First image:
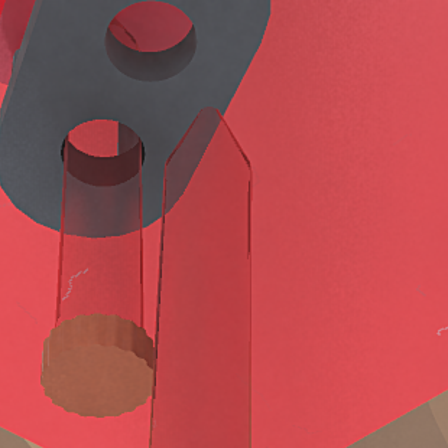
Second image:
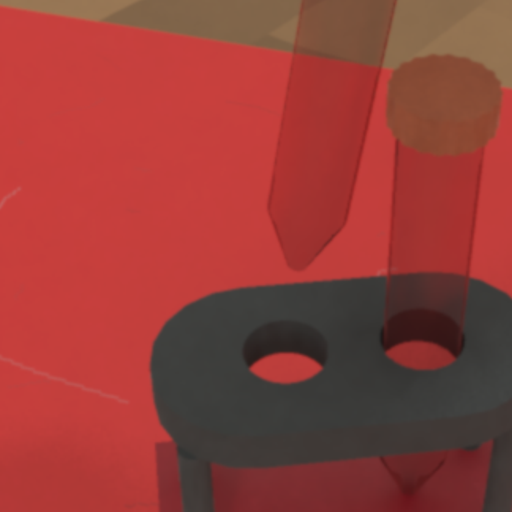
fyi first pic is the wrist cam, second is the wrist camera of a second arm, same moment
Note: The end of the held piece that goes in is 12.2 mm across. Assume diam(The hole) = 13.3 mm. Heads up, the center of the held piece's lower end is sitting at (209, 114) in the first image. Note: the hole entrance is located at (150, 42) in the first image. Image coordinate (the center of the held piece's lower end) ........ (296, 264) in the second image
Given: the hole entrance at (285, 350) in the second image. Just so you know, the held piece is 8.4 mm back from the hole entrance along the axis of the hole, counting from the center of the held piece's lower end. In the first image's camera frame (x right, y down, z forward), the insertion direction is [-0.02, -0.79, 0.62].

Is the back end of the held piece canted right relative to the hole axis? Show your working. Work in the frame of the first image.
Tip at (209, 114)
50 mm back along its center line: (200, 414)
If it were straight, that would be at (229, 381)
The difference has a component of 29.3 px left
At about 8.46 px/mm, that's 29.3 / 8.46 = 3.5 mm
Its back end leans asin(3.5 / 50) = 4° that way, so its tip points right
Final answer: no
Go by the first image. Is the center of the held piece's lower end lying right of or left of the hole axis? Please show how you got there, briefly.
Tip at (209, 114), hole at (150, 42)
Gap along the axis ≈ 8.4 mm
Pushed straight in, it lands at (206, 79)
Its miss has a component of 54.1 px right
Scale that way ≈ 6.86 px/mm
Offset = 54.1 / 6.86 = 7.9 mm
Final answer: right
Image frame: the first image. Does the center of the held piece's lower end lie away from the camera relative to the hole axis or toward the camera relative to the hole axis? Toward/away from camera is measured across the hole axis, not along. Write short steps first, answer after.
The first image: tip at (209, 114), hole at (150, 42)
The second image: tip at (296, 264), hole at (285, 350)
Let g be the gap along the axis, d the offset away from the first image's camera, and s the offset to the right in the first image
s ≈ 7.9 mm
In the first image it looks 10.0 mm out along the axis: 0.55 g + 0.83 d - 0.04 s = 10.0
In the second image it looks 1.9 mm across the axis (right is positive): 0.86 d - 0.51 s = 1.9
Solving: g = 8.4 mm, d = 6.9 mm
Final answer: away
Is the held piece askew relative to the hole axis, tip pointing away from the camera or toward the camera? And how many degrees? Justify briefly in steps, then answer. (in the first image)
If it were straight, the held piece would be seen about 37° from end-on
It's seen about 45° from end-on
Its back end leans 45 - 37 = 8° away from the camera, so its tip points toward the camera
Final answer: 8 degrees toward
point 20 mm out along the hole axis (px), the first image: (152, 129)
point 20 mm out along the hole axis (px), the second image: (284, 253)
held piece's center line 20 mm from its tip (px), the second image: (317, 162)
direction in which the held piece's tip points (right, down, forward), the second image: [-0.18, 0.70, 0.69]
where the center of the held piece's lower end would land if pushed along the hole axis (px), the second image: (297, 303)
